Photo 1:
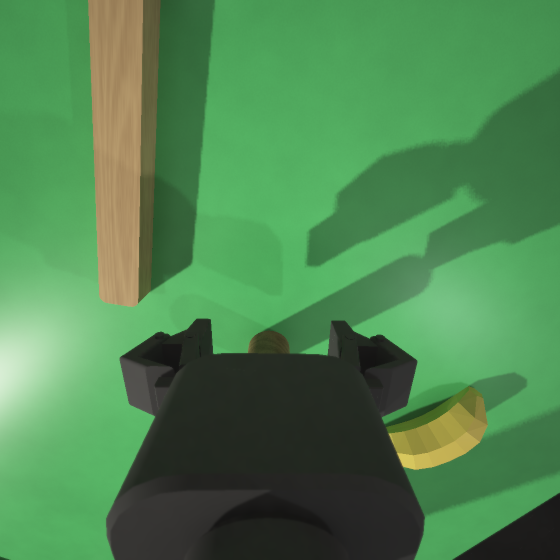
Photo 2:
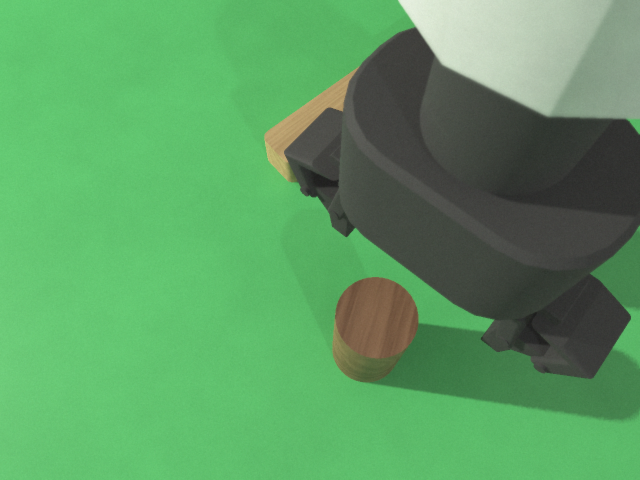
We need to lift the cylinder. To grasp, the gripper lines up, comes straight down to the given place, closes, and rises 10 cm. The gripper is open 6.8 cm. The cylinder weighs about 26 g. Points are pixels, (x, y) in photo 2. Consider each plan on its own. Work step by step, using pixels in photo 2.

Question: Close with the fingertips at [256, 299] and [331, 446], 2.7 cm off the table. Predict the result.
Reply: Way in: clear.
Between the pads: nothing. They close 0.8 cm to the side of it.
Answer: The fingers miss it, and close on air.

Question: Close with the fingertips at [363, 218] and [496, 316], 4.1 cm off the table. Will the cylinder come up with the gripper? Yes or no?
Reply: Way in: clear.
Between the pads: nothing. They close 0.8 cm to the side of it.
Answer: No

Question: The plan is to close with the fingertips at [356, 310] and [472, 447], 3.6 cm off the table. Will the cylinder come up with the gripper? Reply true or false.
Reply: Way in: a finger hits the cylinder at [366, 278].
Answer: false

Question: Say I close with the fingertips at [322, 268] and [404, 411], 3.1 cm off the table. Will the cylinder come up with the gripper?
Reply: Way in: clear.
The fingers overlap it by 2.6 cm from their tips.
Width at the pads: 3.1 cm
Once gripped, the pads press on it head-on.
Weight: about 26 g
Center of mass: [370, 334], 0.5 cm horizontally from the middle of where it's gripped
The pads can hold that.
Answer: Yes.

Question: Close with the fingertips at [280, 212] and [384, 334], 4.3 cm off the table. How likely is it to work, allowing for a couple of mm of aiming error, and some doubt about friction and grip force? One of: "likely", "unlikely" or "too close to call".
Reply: Way in: a finger hits the cylinder at [413, 307].
Answer: unlikely
